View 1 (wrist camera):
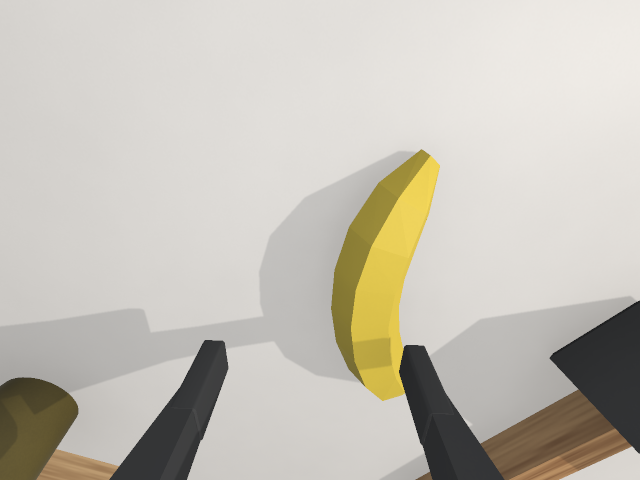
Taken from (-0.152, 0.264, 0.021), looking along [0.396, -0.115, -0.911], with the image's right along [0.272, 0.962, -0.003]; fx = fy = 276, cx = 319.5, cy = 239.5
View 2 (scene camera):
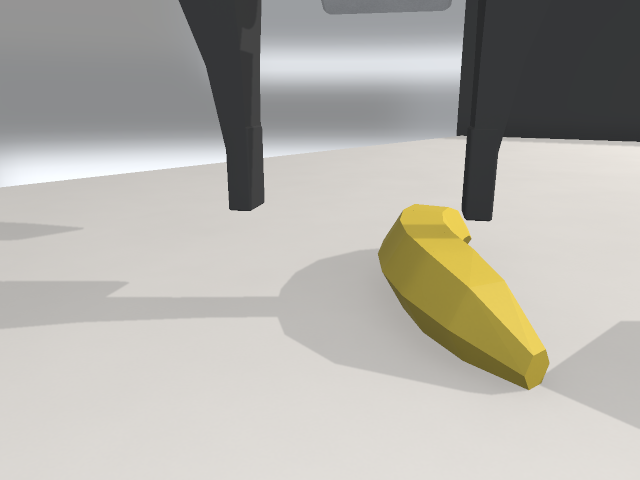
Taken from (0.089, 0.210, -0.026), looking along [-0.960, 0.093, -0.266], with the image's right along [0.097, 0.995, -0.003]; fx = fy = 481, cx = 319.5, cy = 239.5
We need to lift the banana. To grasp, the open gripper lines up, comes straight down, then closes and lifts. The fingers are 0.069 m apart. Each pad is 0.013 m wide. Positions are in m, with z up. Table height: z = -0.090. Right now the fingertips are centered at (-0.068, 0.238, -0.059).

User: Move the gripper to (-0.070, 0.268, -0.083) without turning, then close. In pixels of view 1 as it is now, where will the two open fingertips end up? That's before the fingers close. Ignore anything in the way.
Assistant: (303, 297) and (453, 301)

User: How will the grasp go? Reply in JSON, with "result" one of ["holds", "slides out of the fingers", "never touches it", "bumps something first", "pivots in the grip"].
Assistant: {"result": "holds"}

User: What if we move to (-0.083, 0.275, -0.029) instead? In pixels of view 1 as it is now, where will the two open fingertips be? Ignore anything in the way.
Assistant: (302, 376) and (565, 382)

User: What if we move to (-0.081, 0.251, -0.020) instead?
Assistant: (209, 435) and (491, 441)

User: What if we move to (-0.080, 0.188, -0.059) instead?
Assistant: (102, 358) and (274, 362)

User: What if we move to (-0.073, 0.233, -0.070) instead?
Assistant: (220, 328) and (382, 332)
